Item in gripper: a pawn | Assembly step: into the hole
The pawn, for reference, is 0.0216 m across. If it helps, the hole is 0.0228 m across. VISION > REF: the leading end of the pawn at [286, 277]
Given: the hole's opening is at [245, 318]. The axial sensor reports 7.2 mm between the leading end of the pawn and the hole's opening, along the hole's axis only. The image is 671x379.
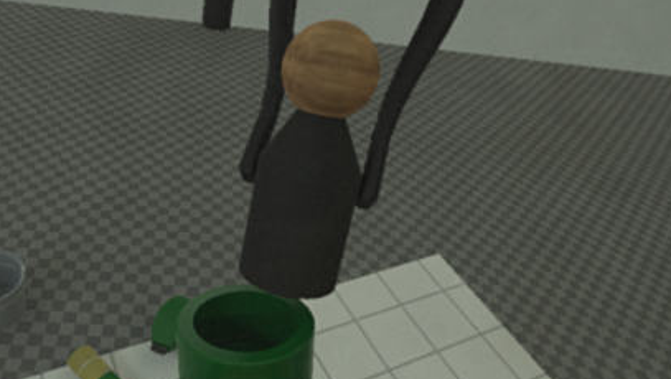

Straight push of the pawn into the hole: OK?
No. Swing the pawn's rear end 10 deg left and 6 deg toward the camera, pivoting on its leading end. Shift the pawn 8.7 mm left and 5.7 mm toward the camera. Then push it straight in.
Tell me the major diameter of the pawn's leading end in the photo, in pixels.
94 px
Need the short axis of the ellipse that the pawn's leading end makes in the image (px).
37 px
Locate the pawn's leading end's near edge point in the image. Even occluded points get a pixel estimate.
[288, 297]
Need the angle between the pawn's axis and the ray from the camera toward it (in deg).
67 deg
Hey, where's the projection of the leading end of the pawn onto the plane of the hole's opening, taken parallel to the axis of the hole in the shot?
[285, 305]
